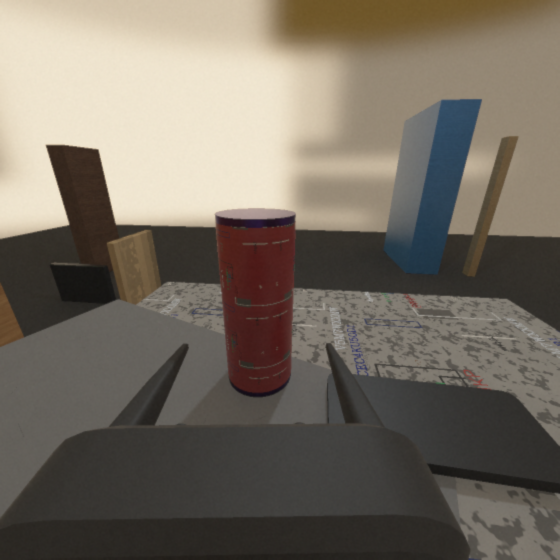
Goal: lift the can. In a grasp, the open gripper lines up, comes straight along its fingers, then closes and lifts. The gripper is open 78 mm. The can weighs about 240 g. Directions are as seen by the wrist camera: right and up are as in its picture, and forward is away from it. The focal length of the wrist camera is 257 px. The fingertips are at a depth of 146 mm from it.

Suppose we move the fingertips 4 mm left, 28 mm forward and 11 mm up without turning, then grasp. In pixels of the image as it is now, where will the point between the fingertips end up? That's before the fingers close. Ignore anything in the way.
(255, 319)

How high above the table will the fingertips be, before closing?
66 mm

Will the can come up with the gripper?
No

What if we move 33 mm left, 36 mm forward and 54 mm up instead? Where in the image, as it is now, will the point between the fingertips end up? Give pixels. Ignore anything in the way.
(216, 257)

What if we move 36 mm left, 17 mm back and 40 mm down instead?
(183, 434)

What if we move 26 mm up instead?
(257, 299)

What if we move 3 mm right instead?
(263, 345)

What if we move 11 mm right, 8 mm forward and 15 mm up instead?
(277, 317)

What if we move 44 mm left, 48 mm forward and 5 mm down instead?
(204, 336)

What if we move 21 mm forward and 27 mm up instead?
(260, 296)

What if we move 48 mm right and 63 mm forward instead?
(322, 325)
